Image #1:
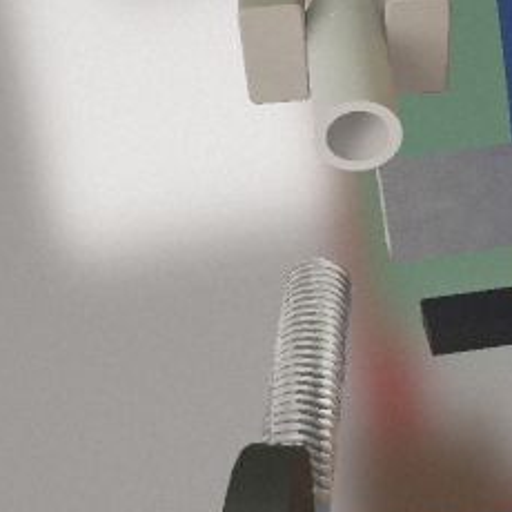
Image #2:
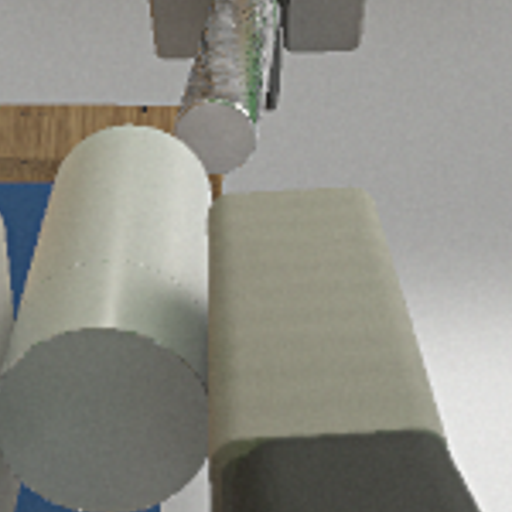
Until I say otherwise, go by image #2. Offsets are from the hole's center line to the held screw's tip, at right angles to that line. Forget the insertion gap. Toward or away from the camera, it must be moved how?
Toward the camera
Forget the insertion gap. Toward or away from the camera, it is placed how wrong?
Too far away from the camera
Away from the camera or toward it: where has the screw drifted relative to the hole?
Away from it
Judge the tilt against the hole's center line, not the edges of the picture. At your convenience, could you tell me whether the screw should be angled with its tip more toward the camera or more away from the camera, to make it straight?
Toward
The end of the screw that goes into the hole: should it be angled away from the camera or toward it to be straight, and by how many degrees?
Toward the camera, 7°
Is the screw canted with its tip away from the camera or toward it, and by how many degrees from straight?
Tip away from the camera, 7°
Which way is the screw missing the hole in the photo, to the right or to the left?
It's missing it to the right.
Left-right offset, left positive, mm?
-6.6 mm
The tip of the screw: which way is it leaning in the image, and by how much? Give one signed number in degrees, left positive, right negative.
6°
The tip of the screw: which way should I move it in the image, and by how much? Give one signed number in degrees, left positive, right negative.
-6°
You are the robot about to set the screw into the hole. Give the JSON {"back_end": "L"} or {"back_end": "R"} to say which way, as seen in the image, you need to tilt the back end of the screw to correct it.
{"back_end": "L"}
